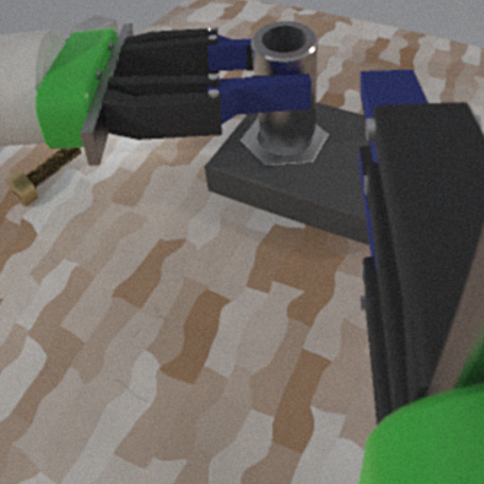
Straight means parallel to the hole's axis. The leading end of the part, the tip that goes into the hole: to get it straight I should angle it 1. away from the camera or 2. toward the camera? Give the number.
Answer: 2
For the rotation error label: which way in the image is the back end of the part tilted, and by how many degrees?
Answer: Left, 2°
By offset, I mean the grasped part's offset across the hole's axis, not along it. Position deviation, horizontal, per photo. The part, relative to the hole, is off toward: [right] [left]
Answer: Right
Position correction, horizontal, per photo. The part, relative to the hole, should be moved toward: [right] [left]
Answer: Left
